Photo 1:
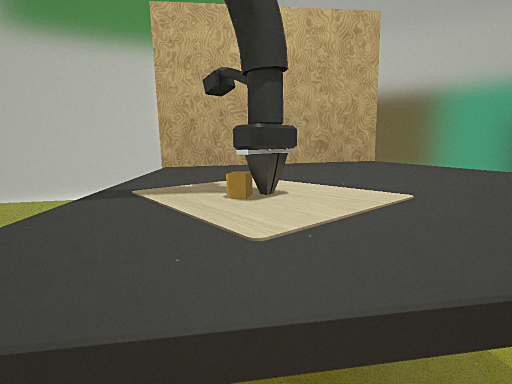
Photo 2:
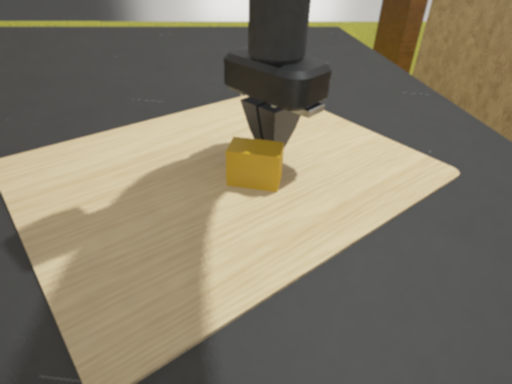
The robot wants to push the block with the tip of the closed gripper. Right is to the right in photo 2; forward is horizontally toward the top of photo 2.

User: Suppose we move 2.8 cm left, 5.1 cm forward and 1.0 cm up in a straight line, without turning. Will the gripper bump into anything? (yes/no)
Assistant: no
